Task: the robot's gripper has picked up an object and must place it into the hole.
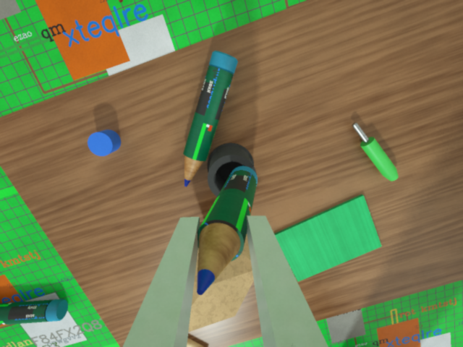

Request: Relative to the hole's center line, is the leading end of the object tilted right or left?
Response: Right
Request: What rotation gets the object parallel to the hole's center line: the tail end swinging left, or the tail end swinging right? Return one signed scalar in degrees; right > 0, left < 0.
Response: 12
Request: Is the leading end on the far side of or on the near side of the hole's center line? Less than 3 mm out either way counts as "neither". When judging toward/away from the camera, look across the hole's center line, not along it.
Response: neither
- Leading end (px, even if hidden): (243, 179)
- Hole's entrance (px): (232, 179)
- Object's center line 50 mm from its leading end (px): (229, 215)
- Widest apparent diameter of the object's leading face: 25 px
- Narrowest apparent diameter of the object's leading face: 23 px
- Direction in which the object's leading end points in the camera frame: [0.17, -0.31, 0.93]
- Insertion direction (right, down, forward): [-0.03, -0.31, 0.95]
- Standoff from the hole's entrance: 8 mm
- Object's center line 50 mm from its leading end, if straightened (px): (253, 215)
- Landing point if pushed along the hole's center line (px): (242, 175)
